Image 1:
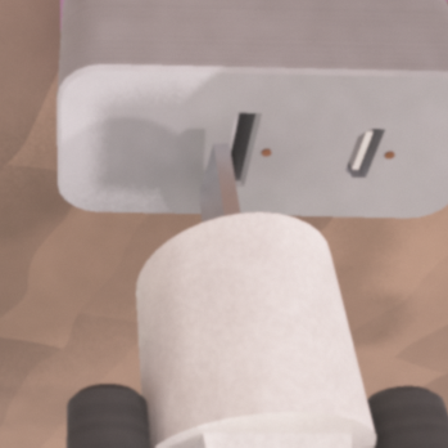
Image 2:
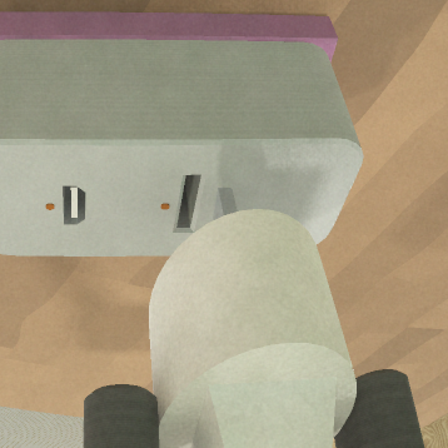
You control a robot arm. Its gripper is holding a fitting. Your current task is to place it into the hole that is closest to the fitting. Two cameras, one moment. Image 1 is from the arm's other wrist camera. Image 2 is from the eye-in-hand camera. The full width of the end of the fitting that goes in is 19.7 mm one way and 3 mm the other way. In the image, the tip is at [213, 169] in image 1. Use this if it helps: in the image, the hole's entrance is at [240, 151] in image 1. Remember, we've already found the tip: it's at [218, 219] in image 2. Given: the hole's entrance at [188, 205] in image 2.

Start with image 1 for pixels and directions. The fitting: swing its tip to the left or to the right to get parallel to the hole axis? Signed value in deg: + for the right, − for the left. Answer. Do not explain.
-2

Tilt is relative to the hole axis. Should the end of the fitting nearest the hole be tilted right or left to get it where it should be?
left

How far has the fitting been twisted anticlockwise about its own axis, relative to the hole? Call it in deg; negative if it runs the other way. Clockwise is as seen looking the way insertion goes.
0

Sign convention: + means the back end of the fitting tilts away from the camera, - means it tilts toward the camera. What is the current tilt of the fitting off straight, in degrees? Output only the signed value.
+10

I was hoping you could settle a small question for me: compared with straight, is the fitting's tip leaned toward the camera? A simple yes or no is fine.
Yes

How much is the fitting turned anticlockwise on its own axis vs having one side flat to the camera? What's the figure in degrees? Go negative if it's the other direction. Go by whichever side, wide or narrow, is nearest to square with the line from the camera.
-13

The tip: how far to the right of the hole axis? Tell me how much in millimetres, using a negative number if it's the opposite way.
-6.1

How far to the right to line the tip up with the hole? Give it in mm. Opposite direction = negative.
6.1

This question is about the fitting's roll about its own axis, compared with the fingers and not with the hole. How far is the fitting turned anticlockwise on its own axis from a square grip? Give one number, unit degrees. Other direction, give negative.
0
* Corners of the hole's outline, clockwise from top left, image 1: [240, 115], [256, 116], [240, 183], [225, 183]
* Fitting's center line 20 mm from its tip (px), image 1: [226, 263]
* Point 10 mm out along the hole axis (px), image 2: [193, 242]
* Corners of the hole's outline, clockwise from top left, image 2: [186, 177], [201, 177], [190, 230], [176, 230]
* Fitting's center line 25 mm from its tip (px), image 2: [235, 309]
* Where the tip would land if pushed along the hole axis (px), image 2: [216, 203]
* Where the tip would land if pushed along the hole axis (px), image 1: [210, 153]
